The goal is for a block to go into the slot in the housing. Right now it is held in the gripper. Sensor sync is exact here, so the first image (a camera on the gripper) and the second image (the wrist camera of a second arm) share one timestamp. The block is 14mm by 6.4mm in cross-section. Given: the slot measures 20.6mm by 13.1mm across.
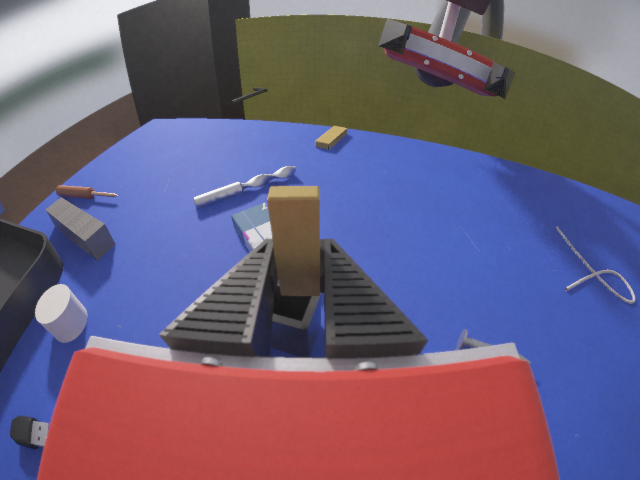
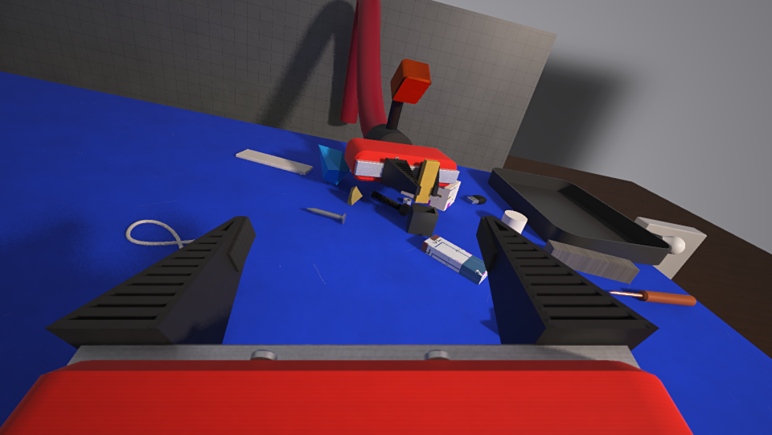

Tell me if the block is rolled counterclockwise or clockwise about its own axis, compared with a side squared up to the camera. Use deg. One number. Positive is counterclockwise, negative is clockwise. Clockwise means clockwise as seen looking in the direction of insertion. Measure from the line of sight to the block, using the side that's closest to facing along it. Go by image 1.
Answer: -5.9

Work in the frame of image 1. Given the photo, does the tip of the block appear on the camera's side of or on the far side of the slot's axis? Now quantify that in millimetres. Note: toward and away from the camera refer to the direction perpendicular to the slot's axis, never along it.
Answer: Camera's side, 2 mm

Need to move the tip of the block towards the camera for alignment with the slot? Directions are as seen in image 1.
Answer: No

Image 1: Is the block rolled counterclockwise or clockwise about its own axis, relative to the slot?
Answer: Counterclockwise

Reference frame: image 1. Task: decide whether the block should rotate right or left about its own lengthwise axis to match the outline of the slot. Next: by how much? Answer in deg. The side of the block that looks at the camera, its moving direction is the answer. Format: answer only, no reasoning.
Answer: Left, 16.7°

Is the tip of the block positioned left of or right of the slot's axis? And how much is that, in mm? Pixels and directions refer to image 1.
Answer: Right, 8 mm

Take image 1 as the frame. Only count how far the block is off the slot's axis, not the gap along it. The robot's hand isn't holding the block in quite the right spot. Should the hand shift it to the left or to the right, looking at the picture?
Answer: It should shift it to the left.

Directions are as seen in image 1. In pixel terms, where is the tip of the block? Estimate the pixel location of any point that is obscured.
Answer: x=300, y=289

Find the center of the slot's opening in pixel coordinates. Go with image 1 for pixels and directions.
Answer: x=282, y=301

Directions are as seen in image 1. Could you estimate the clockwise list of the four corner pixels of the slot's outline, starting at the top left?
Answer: x=264, y=282, x=312, y=294, x=301, y=321, x=251, y=307

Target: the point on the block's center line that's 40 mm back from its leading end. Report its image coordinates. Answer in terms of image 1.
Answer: x=294, y=200

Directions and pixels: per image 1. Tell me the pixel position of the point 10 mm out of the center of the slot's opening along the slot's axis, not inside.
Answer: x=279, y=285

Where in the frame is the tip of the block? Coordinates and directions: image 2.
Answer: x=420, y=201

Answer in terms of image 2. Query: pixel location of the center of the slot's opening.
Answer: x=425, y=209

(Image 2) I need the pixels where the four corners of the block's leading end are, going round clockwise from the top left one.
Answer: x=413, y=200, x=424, y=201, x=426, y=203, x=415, y=202

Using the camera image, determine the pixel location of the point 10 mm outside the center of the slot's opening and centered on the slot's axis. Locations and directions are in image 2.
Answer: x=427, y=200

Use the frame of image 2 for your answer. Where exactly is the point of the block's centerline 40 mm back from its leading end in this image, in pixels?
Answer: x=431, y=164

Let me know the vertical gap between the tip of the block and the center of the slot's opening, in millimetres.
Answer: 8 mm

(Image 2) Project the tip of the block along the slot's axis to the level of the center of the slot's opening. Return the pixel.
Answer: x=418, y=208

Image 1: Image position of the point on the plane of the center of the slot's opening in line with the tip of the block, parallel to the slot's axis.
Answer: x=301, y=301

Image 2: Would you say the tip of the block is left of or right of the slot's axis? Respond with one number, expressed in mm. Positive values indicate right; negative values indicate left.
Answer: -7

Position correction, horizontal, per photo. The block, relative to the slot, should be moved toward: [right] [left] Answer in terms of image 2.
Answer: Right
